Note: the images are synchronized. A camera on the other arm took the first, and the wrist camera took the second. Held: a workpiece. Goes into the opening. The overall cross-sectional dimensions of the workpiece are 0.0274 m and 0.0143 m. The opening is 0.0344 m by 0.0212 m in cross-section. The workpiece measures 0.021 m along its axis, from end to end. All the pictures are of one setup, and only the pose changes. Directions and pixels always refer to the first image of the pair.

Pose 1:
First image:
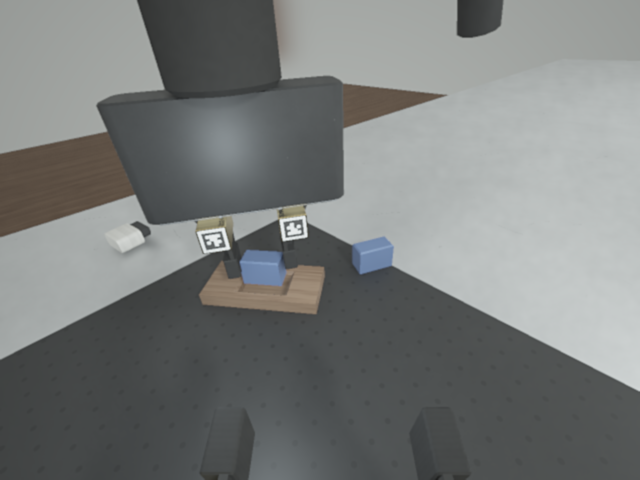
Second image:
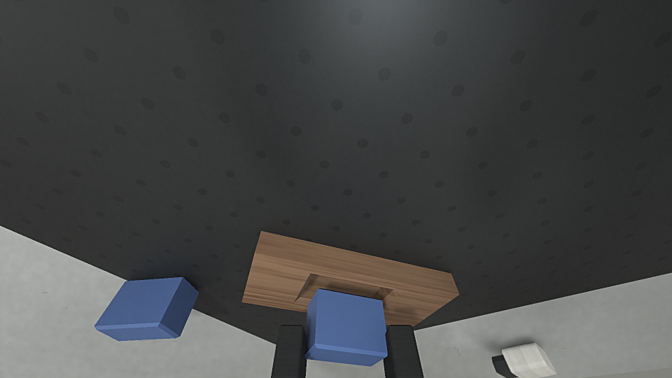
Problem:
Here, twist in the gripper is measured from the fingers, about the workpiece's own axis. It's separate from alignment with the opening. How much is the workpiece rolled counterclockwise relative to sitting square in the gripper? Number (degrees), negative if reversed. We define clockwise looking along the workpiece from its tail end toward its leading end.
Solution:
-20
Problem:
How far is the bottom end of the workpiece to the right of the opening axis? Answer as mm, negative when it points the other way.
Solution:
+1.0
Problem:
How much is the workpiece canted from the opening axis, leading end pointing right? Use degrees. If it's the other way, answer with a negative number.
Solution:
0
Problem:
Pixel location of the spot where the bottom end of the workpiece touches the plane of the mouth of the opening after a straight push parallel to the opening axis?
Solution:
(265, 279)

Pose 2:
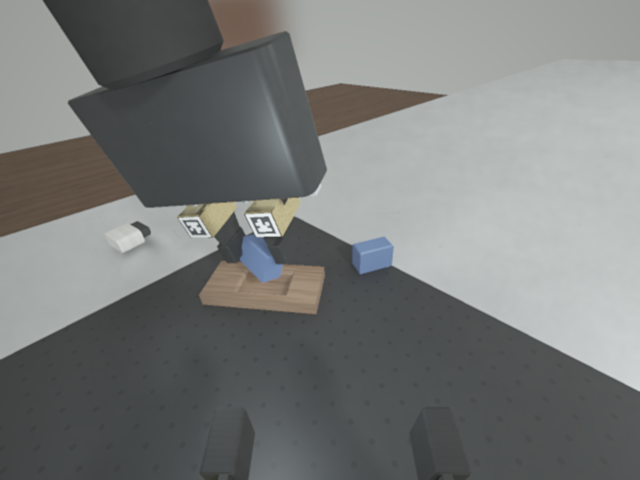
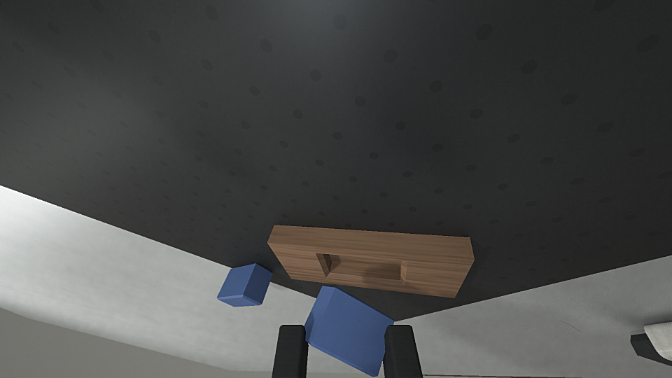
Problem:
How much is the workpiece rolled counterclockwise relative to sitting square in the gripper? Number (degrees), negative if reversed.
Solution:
-25
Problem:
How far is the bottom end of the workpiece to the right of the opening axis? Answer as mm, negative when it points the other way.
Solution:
-2.1
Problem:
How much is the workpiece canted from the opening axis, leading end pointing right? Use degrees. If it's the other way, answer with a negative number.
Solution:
-19
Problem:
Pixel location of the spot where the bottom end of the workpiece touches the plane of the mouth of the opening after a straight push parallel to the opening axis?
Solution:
(262, 285)

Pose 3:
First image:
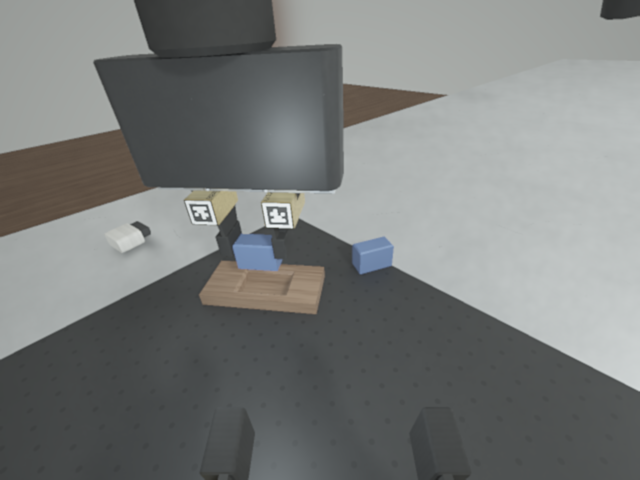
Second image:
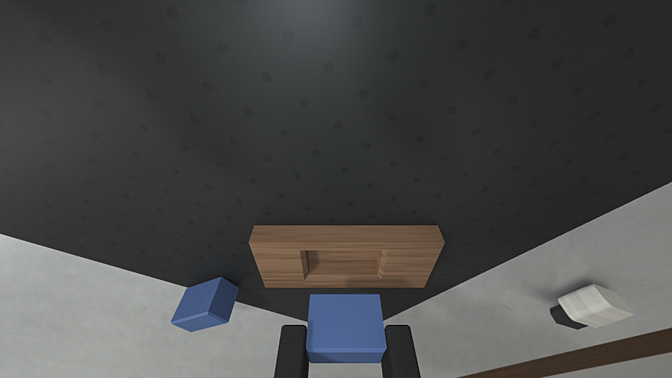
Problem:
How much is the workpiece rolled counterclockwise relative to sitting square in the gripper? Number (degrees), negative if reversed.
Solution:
0
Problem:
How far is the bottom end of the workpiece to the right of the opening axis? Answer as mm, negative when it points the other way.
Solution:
0.0
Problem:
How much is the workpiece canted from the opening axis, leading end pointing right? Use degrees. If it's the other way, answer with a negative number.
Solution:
0
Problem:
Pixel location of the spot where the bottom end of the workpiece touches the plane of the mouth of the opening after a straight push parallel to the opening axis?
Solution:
(265, 281)

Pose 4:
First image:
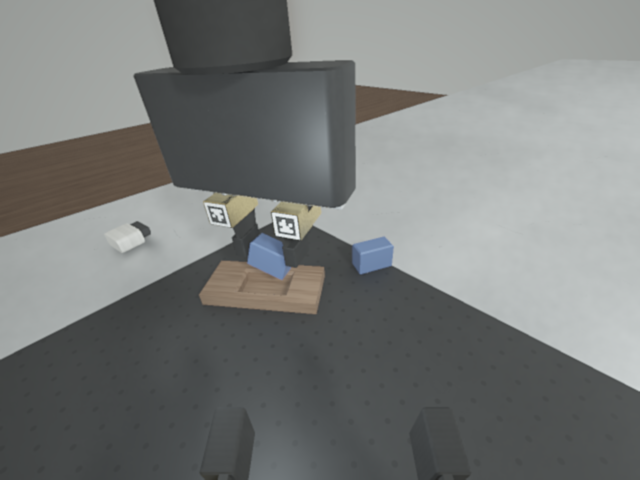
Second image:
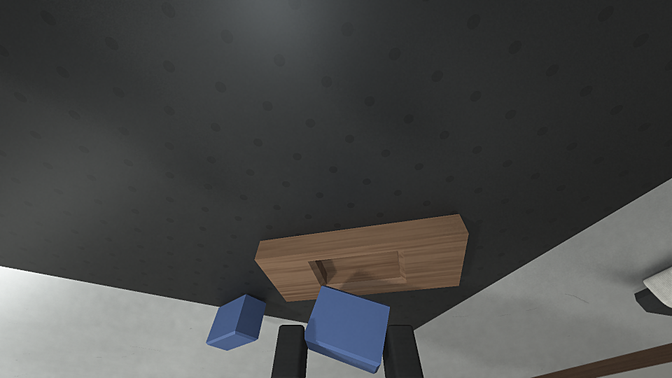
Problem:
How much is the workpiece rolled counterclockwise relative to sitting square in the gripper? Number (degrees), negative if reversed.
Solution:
+1
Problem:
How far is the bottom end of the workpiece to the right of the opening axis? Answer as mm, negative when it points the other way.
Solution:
+5.0
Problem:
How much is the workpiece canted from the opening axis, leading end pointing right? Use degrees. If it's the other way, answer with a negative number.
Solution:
-16
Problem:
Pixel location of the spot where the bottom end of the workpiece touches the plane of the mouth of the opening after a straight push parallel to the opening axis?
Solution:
(271, 276)

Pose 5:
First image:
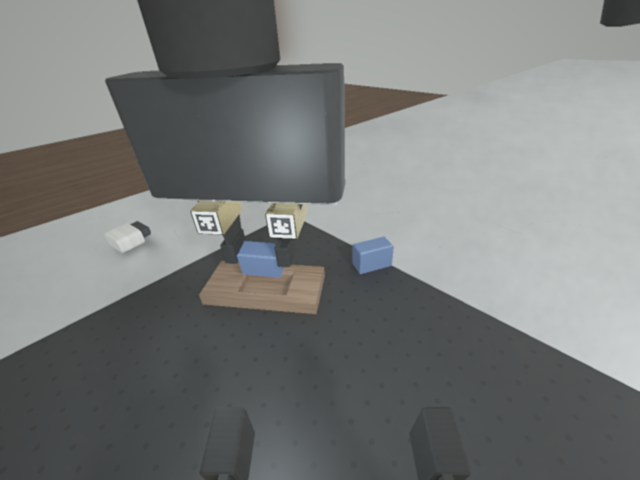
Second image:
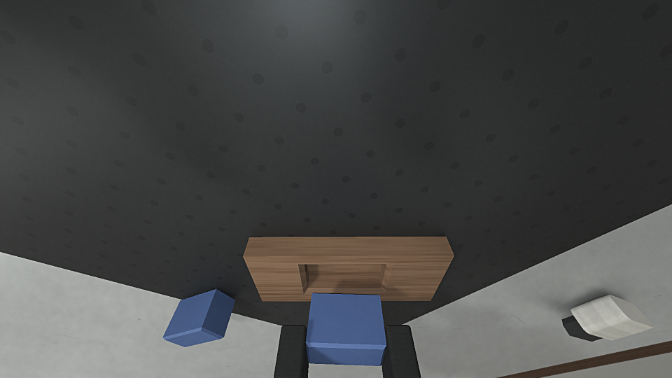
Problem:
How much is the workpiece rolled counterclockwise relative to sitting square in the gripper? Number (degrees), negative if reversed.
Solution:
0
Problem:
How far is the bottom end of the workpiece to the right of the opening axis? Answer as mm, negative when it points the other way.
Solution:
+1.6
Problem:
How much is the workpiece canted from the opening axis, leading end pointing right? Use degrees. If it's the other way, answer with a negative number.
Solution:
+2
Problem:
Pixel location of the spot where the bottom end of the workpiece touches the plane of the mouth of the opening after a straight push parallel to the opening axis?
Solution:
(266, 277)

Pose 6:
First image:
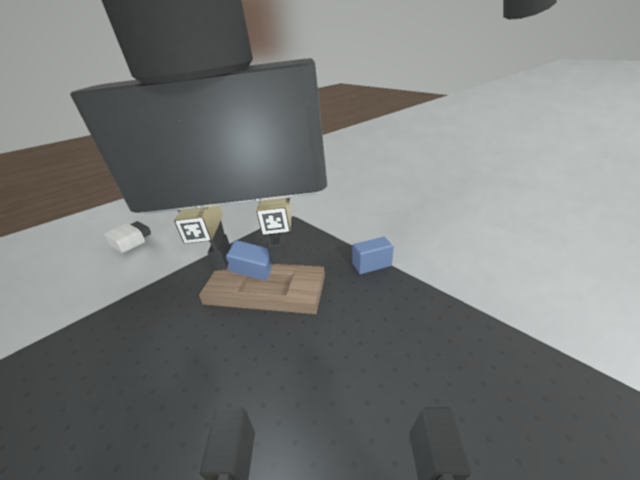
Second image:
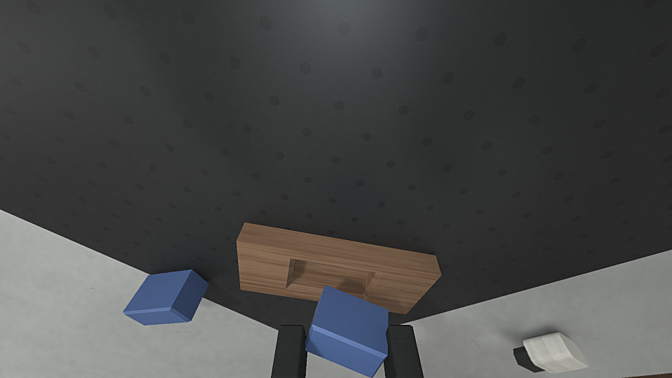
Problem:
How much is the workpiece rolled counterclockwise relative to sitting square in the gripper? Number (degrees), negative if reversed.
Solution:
-17
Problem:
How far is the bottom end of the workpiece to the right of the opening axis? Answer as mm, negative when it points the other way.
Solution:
-7.2
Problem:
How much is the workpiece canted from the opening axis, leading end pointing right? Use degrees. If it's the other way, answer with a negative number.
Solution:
-4
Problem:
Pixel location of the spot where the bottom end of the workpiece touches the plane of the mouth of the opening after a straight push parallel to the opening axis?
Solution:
(253, 277)
